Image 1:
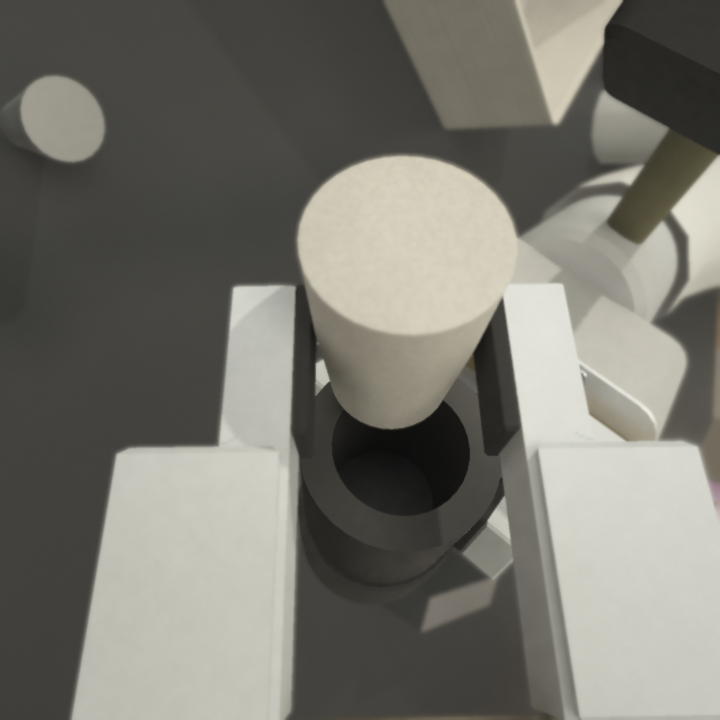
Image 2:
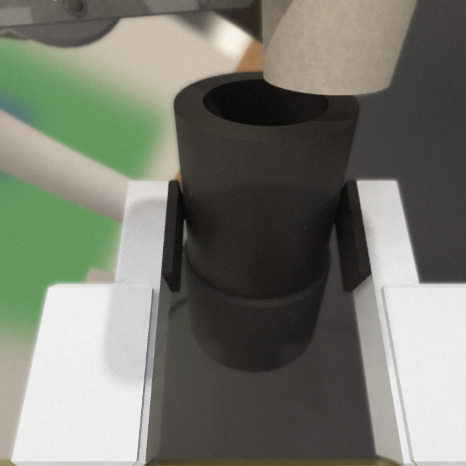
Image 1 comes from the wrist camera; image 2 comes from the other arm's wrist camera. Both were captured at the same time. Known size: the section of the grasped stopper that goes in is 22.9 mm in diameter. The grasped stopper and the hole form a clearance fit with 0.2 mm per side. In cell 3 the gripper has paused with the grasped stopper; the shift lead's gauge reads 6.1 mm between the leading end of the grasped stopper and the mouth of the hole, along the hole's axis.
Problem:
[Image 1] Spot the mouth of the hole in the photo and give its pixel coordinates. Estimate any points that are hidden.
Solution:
[401, 446]

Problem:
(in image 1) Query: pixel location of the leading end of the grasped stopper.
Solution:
[389, 371]

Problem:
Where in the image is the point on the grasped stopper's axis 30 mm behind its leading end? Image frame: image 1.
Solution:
[403, 269]

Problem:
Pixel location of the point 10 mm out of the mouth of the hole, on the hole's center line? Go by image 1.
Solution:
[409, 423]

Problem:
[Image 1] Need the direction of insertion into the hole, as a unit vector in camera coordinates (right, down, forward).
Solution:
[-0.06, 0.48, 0.88]

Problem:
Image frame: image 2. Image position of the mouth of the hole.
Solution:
[265, 99]

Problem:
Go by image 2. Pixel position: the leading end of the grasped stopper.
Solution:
[324, 77]

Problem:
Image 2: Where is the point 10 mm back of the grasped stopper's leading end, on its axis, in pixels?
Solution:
[335, 5]

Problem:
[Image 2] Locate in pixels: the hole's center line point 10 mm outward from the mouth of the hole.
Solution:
[268, 41]

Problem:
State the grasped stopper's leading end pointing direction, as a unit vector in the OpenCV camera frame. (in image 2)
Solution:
[0.00, 0.81, 0.59]

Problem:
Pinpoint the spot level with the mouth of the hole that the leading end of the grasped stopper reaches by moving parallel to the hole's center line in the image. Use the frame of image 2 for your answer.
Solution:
[319, 113]

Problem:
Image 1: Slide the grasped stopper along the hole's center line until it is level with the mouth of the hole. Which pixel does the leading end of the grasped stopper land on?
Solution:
[385, 387]

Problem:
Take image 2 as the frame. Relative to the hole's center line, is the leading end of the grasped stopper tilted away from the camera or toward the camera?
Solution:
Toward

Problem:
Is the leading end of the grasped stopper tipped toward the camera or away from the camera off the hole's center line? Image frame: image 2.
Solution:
Toward

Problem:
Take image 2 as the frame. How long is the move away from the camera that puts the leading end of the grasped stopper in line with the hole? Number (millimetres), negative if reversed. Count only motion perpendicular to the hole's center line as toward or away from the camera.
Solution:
5

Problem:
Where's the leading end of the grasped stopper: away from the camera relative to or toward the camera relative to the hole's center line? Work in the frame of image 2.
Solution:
Toward
